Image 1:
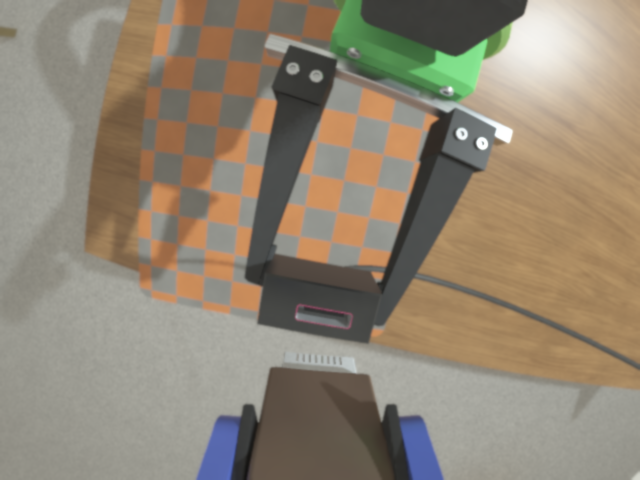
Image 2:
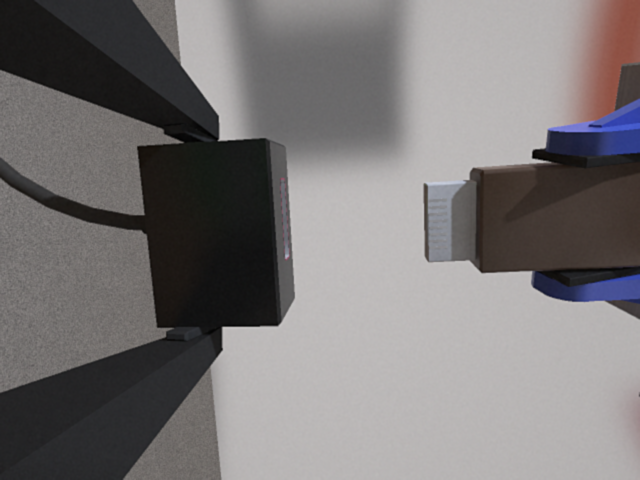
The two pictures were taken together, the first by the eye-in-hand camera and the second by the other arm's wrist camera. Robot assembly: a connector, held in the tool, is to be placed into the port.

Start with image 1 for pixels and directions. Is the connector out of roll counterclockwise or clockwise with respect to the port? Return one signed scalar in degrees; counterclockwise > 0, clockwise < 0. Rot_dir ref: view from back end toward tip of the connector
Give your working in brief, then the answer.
Across its tip, its midline runs from x=283, y=358 to x=352, y=364
Matched to the port, that would run from x=283, y=355 to x=351, y=366
So it's rolled about 5° counterclockwise
So: 5
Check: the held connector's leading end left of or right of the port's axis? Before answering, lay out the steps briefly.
Tip at x=318, y=361, port at x=323, y=316
Gap along the axis ≈ 29.9 mm
Pushed straight in, it lands at x=318, y=313
Its miss has a component of 5.3 px left
Scale that way ≈ 3.21 px/mm
Offset = 5.3 / 3.21 = 1.7 mm
So: Left
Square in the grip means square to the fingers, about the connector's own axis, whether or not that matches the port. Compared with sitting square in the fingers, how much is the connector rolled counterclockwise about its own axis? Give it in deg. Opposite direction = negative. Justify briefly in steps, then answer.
Across its tip, its midline runs from x=283, y=358 to x=352, y=364
Square in the fingers, that would run from x=283, y=361 to x=352, y=361
So it's rolled about 6° clockwise
So: -6
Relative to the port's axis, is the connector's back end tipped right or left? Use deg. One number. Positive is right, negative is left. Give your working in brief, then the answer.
Tip at x=318, y=361
30 mm back along its center line: x=319, y=452
If it were straight, that would be at x=317, y=450
The difference has a component of 2.4 px right
At about 6.11 px/mm, that's 2.4 / 6.11 = 0.4 mm
Its back end leans asin(0.4 / 30) = 1° that way, so its tip points left
So: 1
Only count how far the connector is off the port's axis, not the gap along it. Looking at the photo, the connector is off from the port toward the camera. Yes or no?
Yes
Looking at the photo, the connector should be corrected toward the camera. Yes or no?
No
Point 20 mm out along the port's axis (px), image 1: x=324, y=346
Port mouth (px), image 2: x=284, y=219
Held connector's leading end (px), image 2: x=425, y=222
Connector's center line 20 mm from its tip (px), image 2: x=525, y=217
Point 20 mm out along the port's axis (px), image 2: x=377, y=215
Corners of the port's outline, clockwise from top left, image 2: x=280, y=179, x=284, y=179, x=289, y=255, x=285, y=259
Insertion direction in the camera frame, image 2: [-0.99, 0.04, 0.10]
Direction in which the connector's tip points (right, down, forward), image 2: [-0.99, 0.05, 0.09]
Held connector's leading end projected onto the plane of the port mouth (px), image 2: x=284, y=228
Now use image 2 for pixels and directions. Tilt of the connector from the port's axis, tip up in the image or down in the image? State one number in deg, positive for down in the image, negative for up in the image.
1
